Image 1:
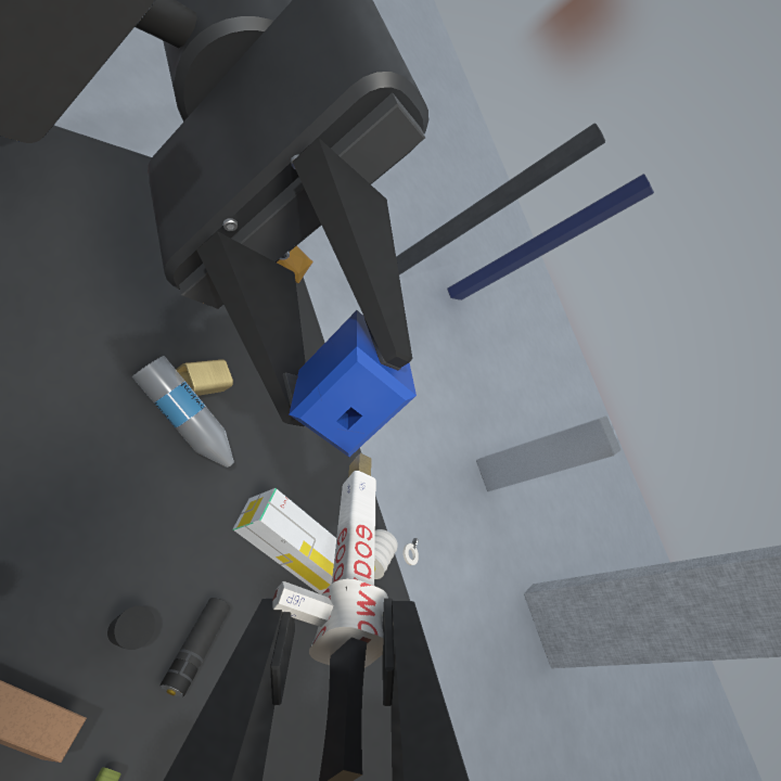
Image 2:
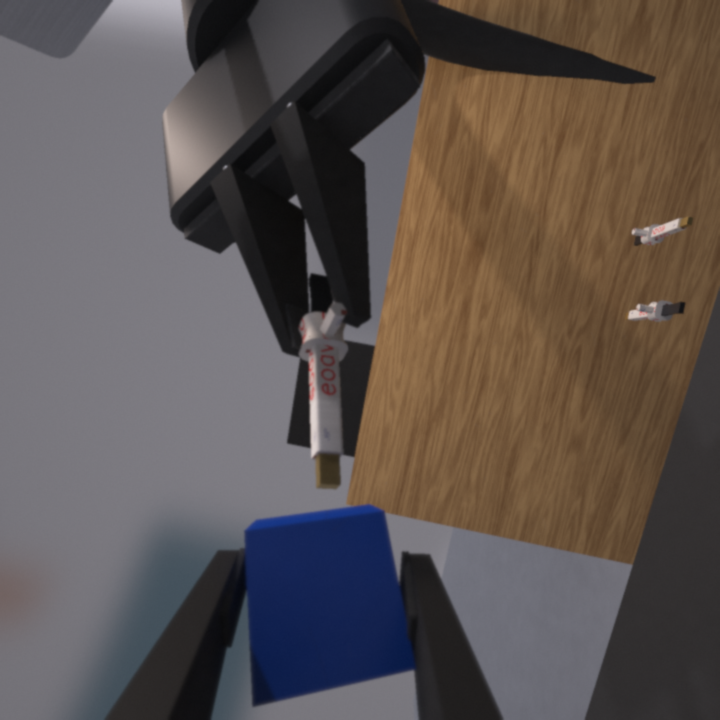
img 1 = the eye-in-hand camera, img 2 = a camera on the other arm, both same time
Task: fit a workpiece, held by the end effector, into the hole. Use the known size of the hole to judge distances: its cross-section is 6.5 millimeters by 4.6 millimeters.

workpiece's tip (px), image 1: (360, 461)
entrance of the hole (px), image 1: (349, 418)
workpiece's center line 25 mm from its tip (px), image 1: (355, 533)
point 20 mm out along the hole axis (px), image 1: (348, 460)
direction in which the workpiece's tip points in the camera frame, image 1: [-0.01, -0.57, 0.82]
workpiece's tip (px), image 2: (328, 486)
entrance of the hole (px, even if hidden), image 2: (322, 521)
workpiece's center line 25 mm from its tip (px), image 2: (325, 402)
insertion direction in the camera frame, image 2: [0.17, 0.85, -0.50]
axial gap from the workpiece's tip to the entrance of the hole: 10 mm
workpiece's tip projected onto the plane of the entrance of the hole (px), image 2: (334, 526)
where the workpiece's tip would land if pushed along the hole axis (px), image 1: (360, 440)
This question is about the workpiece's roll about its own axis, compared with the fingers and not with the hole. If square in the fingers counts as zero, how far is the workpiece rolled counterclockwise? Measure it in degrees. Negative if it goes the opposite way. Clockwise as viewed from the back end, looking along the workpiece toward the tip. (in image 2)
-30.1
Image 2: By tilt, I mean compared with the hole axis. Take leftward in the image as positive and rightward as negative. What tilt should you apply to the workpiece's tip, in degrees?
-5.8°
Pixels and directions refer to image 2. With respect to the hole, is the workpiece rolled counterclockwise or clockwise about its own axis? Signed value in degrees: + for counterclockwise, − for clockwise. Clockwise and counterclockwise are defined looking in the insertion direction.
10.8
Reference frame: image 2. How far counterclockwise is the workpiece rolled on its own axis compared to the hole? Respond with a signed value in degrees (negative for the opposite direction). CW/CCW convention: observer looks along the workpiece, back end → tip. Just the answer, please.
10.8
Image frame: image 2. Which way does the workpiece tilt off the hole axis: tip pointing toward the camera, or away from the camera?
toward
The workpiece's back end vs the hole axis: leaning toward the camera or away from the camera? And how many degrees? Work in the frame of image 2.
2.5° away
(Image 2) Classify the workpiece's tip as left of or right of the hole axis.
right
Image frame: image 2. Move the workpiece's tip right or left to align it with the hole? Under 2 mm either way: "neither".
left
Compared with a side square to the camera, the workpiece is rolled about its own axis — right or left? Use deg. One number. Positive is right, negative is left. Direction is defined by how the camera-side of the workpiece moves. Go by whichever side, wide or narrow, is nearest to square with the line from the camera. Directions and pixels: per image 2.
17.9
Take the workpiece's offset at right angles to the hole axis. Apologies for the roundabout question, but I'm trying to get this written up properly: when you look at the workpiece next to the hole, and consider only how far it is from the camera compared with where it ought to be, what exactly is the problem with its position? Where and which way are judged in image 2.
It's too far from the camera
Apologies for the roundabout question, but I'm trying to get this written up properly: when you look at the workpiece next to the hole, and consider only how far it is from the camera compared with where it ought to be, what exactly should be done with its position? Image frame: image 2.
Move it closer to the camera
